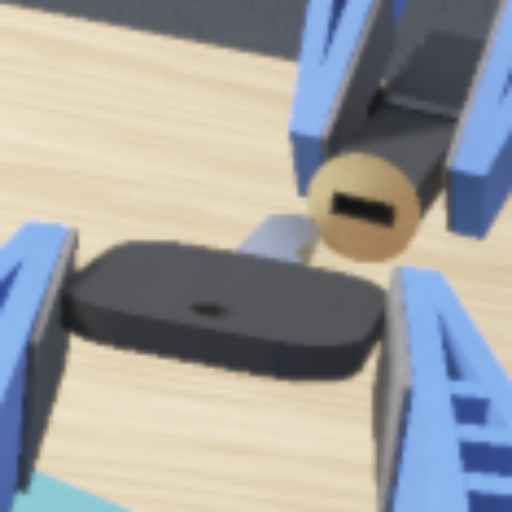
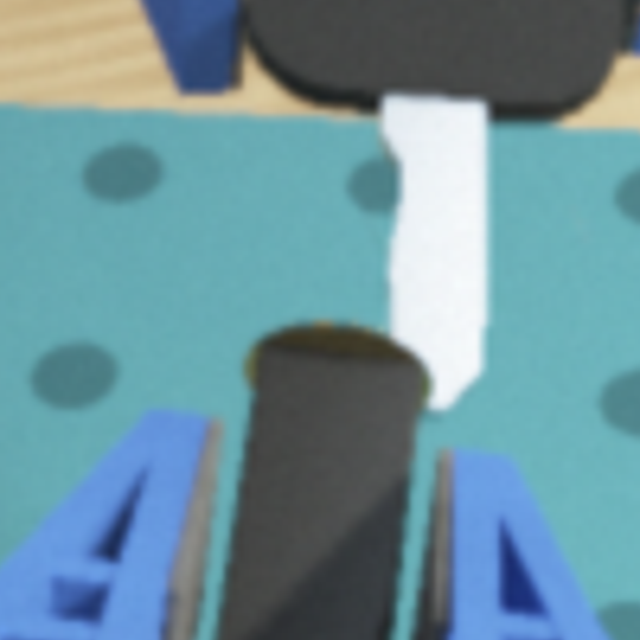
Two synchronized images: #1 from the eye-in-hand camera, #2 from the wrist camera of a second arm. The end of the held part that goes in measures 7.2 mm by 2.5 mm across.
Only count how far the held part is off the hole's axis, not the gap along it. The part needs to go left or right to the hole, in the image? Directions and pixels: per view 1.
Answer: Right
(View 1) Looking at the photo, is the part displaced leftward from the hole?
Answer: Yes
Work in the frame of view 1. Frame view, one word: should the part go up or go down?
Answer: up
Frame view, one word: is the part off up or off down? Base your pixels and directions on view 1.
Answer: down
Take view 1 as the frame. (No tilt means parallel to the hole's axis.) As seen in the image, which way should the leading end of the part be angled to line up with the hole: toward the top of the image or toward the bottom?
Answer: top
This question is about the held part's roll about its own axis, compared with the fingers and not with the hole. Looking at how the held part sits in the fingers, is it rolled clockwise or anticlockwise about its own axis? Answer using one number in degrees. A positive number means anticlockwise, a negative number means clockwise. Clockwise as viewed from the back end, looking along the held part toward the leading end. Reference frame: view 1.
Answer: -1
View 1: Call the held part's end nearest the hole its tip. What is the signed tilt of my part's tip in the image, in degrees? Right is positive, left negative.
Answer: -7°
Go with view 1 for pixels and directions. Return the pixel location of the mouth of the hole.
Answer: (363, 209)
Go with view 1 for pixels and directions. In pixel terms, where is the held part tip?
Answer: (304, 226)
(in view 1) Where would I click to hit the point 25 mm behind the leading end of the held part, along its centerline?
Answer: (259, 275)
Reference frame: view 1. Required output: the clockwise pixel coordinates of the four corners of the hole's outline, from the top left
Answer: (332, 189), (397, 205), (393, 228), (329, 213)
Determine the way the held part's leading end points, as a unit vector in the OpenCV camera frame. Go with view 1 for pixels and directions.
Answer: [0.14, -0.23, 0.96]
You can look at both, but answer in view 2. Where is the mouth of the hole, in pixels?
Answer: (339, 378)
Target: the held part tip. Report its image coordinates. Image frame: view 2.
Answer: (426, 412)
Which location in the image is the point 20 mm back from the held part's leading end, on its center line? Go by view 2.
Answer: (431, 155)
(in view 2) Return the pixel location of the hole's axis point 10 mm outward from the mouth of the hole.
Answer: (355, 261)
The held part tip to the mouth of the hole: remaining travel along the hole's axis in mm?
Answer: 1 mm
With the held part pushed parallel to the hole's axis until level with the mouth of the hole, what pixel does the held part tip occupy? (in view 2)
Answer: (426, 419)
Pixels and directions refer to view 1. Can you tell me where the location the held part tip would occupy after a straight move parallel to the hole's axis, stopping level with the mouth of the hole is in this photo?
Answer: (306, 224)
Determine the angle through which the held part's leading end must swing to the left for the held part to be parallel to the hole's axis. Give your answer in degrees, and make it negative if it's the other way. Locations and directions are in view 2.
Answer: 5
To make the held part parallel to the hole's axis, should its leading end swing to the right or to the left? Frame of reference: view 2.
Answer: left
